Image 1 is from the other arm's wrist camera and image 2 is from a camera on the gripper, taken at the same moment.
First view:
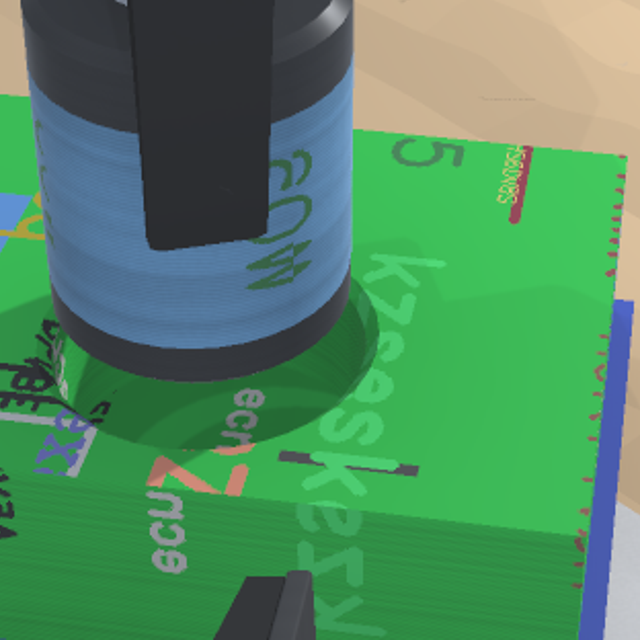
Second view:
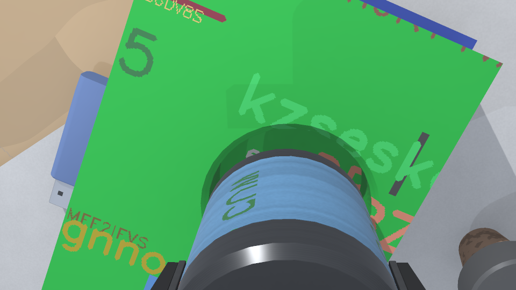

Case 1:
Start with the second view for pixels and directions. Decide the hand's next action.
It's lined up and straight, so guide it straight in.
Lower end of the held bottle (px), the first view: (203, 293)
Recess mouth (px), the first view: (209, 333)
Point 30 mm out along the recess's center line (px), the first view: (199, 169)
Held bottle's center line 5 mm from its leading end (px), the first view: (201, 266)
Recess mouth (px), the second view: (289, 209)
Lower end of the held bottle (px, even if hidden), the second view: (285, 222)
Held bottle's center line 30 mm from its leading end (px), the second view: (286, 284)
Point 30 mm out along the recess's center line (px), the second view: (287, 265)
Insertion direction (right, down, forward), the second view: [0.07, -0.31, 0.95]
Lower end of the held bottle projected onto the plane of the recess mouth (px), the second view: (286, 211)
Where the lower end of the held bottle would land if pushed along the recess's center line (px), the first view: (205, 330)
